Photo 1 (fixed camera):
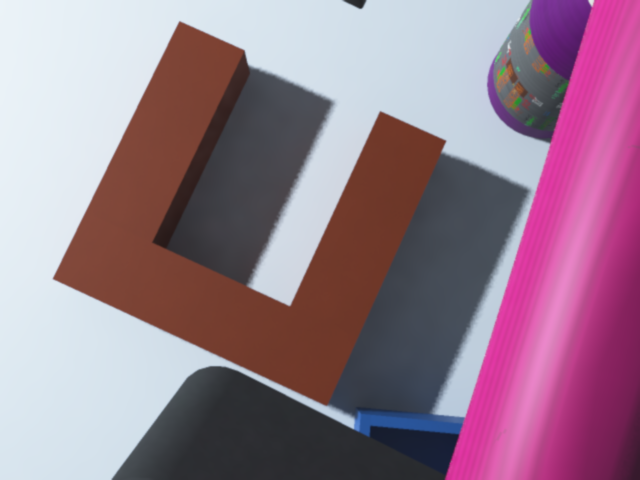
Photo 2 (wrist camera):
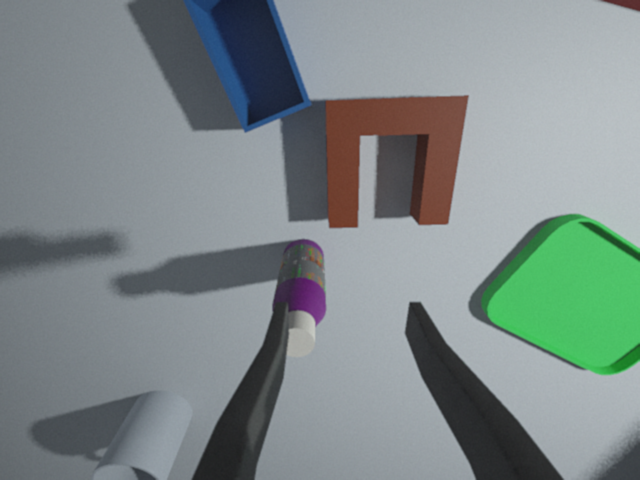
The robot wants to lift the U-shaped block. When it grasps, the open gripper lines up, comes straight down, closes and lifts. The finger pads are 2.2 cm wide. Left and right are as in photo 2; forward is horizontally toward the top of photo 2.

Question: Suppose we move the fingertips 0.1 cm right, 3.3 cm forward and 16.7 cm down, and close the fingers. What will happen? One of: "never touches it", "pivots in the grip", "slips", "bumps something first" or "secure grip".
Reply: secure grip
